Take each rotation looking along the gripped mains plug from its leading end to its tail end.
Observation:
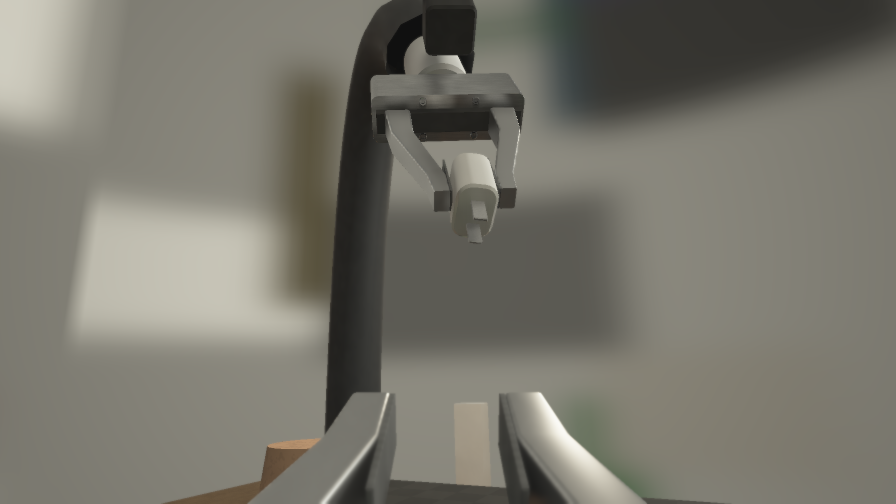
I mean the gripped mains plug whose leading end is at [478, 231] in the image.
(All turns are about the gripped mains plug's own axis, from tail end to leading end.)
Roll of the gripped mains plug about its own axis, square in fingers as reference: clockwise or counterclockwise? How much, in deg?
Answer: clockwise, 7 deg
